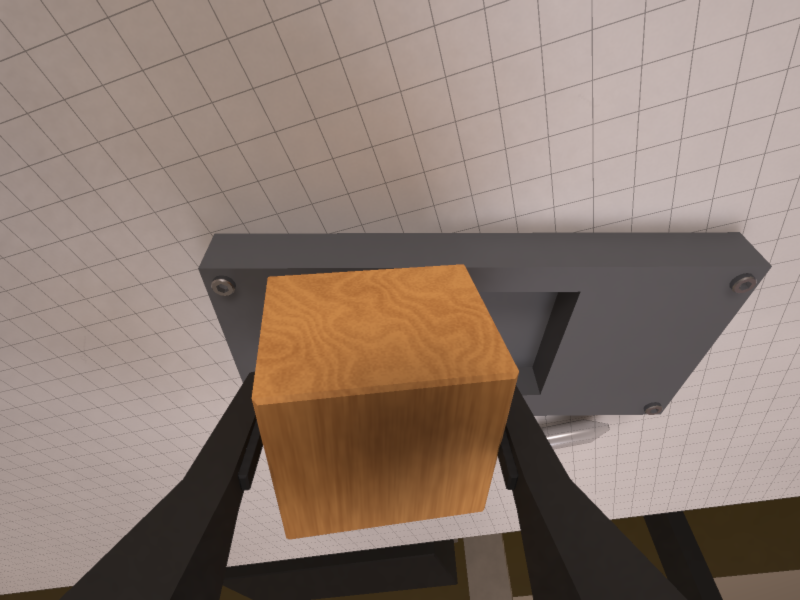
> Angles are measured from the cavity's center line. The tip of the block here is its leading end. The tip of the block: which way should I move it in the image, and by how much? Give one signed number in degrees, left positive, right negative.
-9°

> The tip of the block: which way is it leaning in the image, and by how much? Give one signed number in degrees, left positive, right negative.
9°

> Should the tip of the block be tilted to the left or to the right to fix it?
The tip should be tilted to the right.

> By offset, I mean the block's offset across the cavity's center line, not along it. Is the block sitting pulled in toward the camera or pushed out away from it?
Pulled in toward the camera, 21 mm.

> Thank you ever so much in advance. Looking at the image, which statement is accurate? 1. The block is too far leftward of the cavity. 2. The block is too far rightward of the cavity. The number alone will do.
1

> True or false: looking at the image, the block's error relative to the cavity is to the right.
False

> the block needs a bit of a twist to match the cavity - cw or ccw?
ccw

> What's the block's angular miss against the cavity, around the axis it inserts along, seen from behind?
2 degrees clockwise

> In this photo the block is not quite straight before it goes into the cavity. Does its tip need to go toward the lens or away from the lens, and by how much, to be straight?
Toward the lens, 7°

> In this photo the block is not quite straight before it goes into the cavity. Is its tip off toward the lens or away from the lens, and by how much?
Away from the lens, 7°
